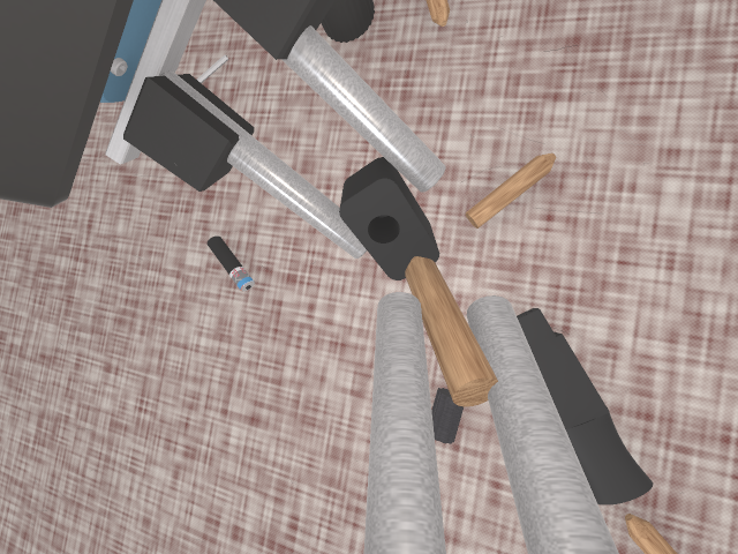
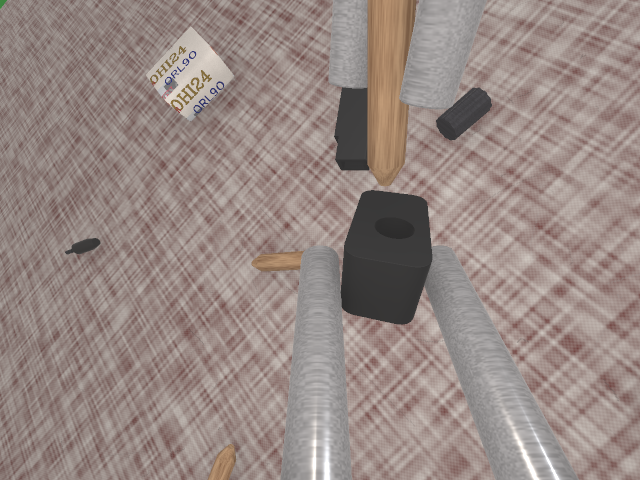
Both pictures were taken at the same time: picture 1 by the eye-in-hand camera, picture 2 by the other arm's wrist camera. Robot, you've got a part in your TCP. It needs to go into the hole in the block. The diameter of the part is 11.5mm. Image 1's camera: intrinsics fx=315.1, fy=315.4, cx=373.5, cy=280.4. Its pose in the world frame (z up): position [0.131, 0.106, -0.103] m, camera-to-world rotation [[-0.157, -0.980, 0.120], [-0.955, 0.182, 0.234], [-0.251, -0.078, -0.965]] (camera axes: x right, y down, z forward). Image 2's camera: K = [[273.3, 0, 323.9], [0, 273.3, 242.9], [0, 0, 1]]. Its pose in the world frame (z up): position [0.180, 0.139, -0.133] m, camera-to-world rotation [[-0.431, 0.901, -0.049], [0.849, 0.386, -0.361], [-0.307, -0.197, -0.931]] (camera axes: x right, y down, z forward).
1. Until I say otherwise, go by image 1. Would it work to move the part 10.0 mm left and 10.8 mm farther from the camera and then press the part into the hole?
No. That move goes the wrong way. Tilt the part's rear end 8° left, pivoting on its tip. Shift the part 10.0 mm left and 10.8 mm closer to the camera. Then push it straight in.

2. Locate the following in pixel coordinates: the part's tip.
[416, 260]

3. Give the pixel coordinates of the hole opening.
[383, 229]

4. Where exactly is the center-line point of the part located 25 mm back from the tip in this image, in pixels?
[437, 306]

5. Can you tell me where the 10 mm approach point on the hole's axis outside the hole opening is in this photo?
[384, 244]

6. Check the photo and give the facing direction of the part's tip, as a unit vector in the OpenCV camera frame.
[-0.15, -0.61, 0.78]

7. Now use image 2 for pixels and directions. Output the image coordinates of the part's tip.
[385, 184]

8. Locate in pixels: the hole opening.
[394, 227]

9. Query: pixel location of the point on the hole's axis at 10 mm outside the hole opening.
[400, 196]

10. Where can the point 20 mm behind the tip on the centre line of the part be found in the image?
[387, 116]

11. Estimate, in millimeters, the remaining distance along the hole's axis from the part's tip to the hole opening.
7.1 mm

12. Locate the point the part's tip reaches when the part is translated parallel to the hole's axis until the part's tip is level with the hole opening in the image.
[382, 203]

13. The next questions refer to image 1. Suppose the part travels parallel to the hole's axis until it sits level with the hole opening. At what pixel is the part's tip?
[413, 250]
